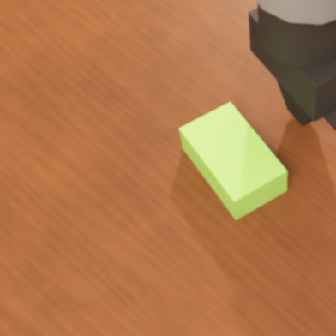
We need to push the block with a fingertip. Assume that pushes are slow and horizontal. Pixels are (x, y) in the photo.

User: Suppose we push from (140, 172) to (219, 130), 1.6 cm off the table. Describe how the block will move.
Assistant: It slides, and turns clockwise by about 35° (seen from above).
